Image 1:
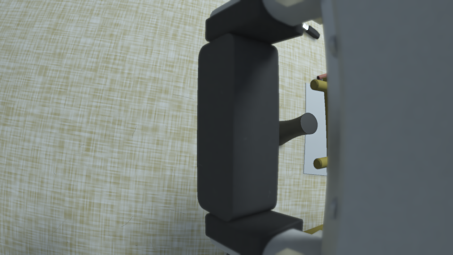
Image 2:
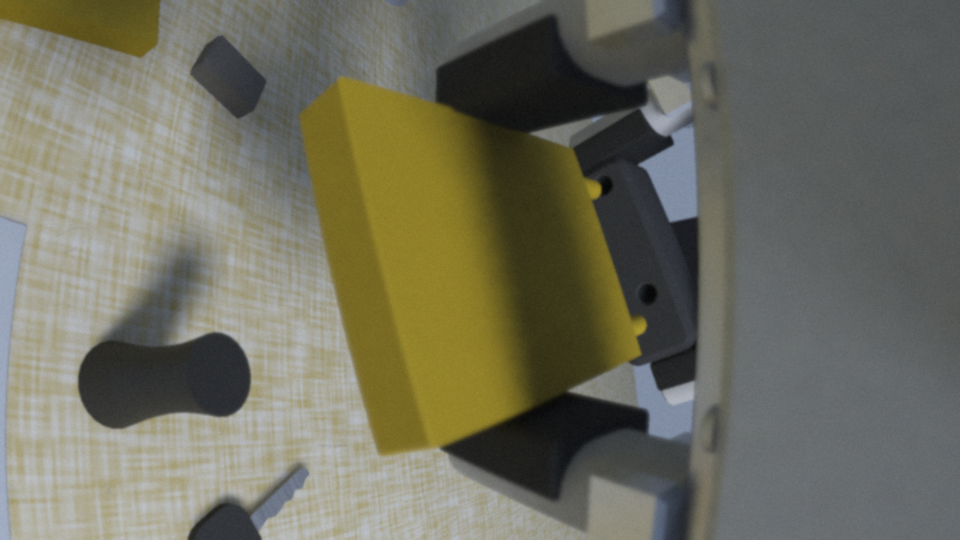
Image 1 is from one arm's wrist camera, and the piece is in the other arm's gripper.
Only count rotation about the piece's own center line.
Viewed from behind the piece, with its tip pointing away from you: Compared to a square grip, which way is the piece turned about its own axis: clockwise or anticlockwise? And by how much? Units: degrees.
anticlockwise, 19°
